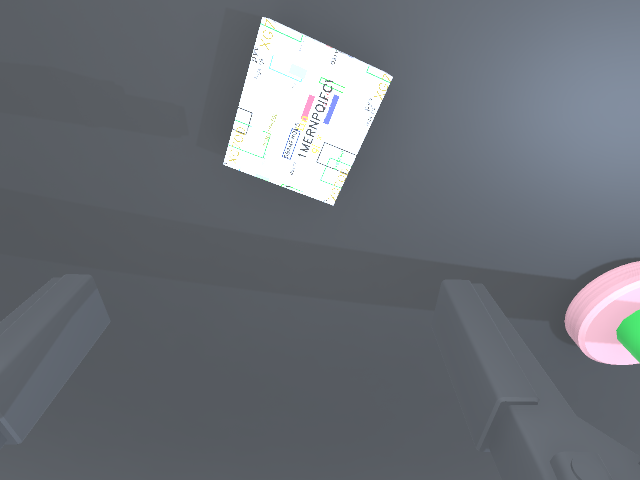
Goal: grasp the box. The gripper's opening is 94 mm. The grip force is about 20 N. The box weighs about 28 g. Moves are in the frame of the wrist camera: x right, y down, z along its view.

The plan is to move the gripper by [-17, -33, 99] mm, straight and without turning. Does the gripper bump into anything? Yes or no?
No

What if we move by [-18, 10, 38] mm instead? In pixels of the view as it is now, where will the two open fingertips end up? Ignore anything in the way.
[116, 308] and [356, 311]

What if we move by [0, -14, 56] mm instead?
[181, 246] and [393, 249]

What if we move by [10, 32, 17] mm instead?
[164, 387] and [449, 391]

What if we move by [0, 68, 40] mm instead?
[166, 451] and [401, 454]
